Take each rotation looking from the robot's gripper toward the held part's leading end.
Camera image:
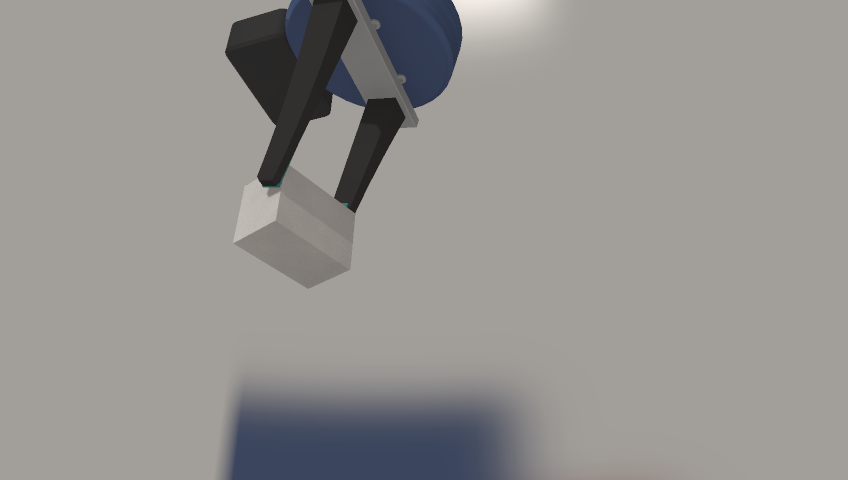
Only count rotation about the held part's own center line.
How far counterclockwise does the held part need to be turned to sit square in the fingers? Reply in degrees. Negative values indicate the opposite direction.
+19.2

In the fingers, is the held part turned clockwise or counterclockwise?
clockwise
